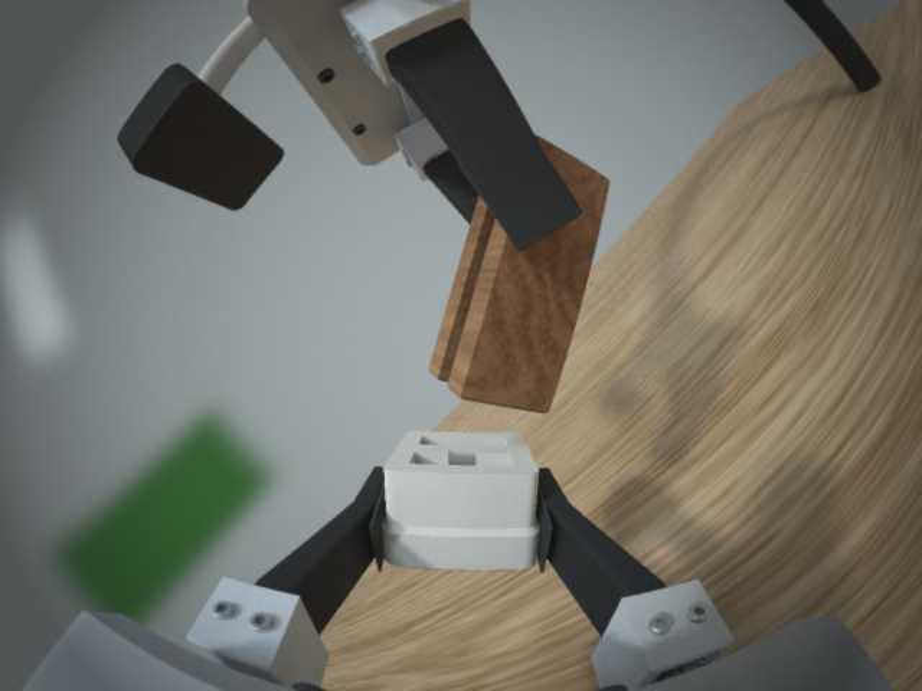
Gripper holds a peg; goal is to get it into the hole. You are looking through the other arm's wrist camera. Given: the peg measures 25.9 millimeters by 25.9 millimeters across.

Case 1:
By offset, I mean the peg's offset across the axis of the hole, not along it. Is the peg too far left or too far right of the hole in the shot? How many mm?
Right, 5.9 mm

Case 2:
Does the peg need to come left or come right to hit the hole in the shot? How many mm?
Left, 5.9 mm

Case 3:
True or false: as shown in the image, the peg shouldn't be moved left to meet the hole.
False

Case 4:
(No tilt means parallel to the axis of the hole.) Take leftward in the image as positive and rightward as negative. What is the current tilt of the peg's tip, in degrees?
16°

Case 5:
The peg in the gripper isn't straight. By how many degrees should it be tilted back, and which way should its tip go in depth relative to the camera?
2°, tip toward the camera

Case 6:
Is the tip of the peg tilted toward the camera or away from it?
away

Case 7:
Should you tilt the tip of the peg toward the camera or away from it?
toward
